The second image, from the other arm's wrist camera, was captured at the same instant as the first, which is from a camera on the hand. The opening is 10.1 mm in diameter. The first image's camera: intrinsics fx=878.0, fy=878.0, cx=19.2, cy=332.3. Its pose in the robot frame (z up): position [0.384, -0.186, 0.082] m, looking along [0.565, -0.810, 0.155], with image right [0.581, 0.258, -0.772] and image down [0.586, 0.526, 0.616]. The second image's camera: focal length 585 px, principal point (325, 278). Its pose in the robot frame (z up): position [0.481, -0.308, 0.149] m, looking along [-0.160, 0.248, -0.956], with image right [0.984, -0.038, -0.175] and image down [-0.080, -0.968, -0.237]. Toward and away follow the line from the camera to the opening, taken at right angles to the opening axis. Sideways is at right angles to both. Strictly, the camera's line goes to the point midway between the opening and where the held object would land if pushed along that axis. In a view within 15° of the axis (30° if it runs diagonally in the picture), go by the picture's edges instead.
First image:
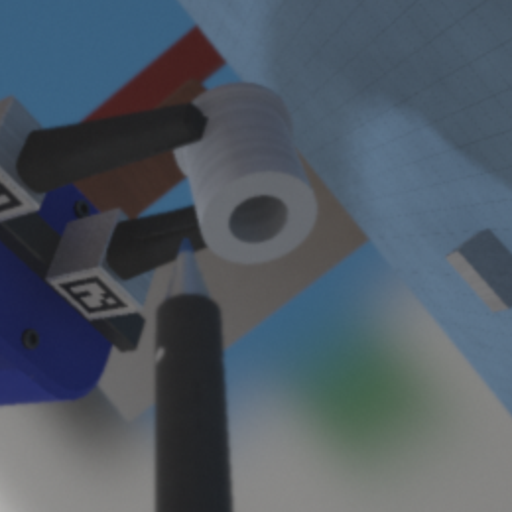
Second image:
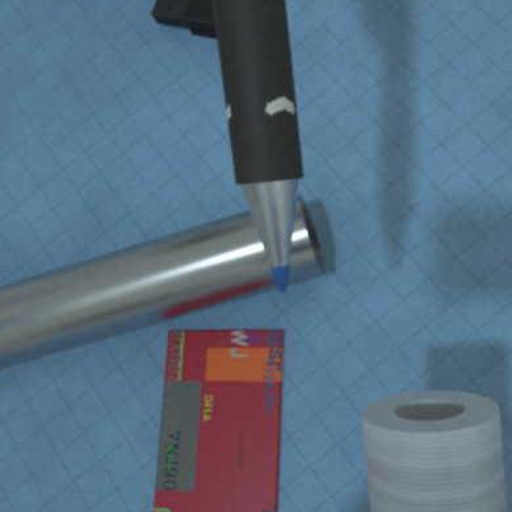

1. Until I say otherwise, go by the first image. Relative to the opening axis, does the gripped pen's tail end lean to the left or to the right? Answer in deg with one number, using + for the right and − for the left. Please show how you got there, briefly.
Leading end at (186, 240)
30 mm back along its center line: (190, 407)
If it were straight, that would be at (219, 394)
The difference has a component of 31.4 px to the left
At about 8.32 px/mm, that's 31.4 / 8.32 = 3.8 mm
Its tail end leans asin(3.8 / 30) = 7° that way, so its leading end points to the right
Answer: -7

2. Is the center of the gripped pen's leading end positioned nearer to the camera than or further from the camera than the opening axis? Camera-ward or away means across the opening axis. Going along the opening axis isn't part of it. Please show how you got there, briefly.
The first image: leading end at (186, 240), opening at (258, 219)
The second image: leading end at (282, 291), opening at (429, 409)
Let g be the gap along the axis, d the offset away from the first image's camera, and s the offset to the right in the first image
s ≈ -11.4 mm
In the first image it looks -0.5 mm out along the axis: 0.63 g + 0.77 d + 0.05 s = -0.5
In the second image it looks 16.1 mm out along the axis: 0.95 g - 0.08 d + 0.29 s = 16.1
Solving: g = 19.1 mm, d = -15.6 mm
Answer: nearer

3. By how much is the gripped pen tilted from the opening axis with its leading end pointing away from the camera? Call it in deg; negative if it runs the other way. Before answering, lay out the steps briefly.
Leading end at (186, 240)
30 mm back along its center line: (190, 407)
If it were straight, that would be at (219, 394)
The difference has a component of 7.9 px further from the camera
At about 5.4 px/mm, that's 7.9 / 5.4 = 1.5 mm
Its tail end leans asin(1.5 / 30) = 3° that way, so its leading end points nearer to the camera
Answer: -3

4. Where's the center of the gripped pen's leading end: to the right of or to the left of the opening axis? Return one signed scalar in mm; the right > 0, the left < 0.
-11.4
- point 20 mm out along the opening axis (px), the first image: (283, 298)
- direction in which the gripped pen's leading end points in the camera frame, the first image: [0.10, -0.75, 0.65]
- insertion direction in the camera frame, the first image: [0.00, -0.70, 0.72]
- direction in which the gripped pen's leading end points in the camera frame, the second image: [0.10, 0.97, 0.21]
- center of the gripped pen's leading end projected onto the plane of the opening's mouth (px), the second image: (296, 431)
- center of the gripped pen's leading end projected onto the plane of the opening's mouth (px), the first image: (170, 166)

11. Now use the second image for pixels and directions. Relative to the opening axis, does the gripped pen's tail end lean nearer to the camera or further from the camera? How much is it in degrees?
nearer, 8 deg

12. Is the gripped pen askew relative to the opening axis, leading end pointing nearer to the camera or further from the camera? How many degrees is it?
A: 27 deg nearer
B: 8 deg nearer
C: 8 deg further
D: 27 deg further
C
